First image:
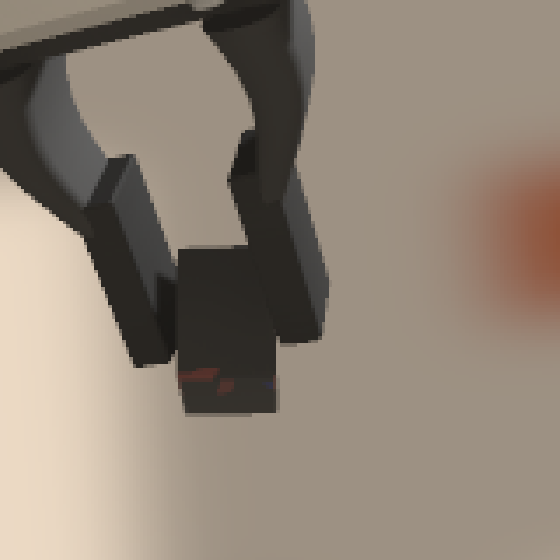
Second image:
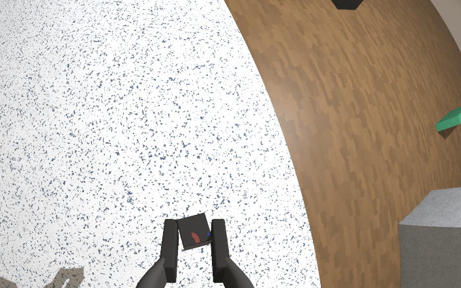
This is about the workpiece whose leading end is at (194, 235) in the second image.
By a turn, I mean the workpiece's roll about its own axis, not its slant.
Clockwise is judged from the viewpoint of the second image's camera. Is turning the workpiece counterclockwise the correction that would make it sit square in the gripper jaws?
no

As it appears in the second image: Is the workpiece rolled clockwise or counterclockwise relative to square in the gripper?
counterclockwise

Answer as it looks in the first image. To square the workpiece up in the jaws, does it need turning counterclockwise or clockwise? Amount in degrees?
counterclockwise, 15°
